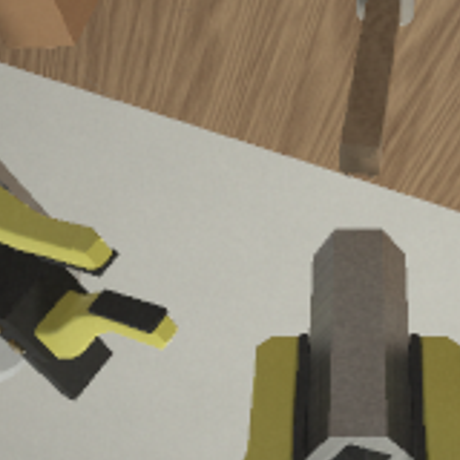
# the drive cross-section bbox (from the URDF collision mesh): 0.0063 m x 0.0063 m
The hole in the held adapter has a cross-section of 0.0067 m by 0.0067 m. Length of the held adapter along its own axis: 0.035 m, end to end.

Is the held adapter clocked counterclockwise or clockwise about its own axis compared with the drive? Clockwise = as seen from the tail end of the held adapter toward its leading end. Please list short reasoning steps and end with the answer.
Across its leading end, its midline runs from [323, 241] to [393, 265]
Matched to the drive, that would run from [319, 253] to [399, 253]
So it's rolled about 29° clockwise
Final answer: clockwise
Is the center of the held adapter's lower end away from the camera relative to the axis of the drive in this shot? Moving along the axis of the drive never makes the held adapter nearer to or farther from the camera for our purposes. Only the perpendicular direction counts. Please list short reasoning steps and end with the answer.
Leading end at [359, 253], drive at [358, 165]
Gap along the axis ≈ 10.0 mm
Pushed straight on, it lands at [366, 206]
Its miss has a component of 39.3 px away from the camera
Scale that way ≈ 4.24 px/mm
Offset = 39.3 / 4.24 = 9.3 mm
Final answer: yes
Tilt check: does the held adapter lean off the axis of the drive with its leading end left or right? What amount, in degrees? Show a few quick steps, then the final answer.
Leading end at [359, 253]
30 mm back along its center line: [359, 424]
If it were straight, that would be at [333, 424]
The difference has a component of 25.0 px right
At about 7.36 px/mm, that's 25.0 / 7.36 = 3.4 mm
Its tail end leans asin(3.4 / 30) = 7° that way, so its leading end points left
Final answer: 7° left
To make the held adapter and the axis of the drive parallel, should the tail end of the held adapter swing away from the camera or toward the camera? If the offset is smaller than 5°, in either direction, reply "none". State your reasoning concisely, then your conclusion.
If it were straight, the held adapter would be seen about 51° from end-on
It's seen about 50° from end-on
Its tail end leans 51 - 50 = 1° toward the camera, so its leading end points away from the camera
Final answer: none
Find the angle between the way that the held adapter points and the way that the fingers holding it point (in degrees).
0
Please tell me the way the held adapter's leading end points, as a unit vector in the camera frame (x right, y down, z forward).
[0.00, -0.74, 0.67]
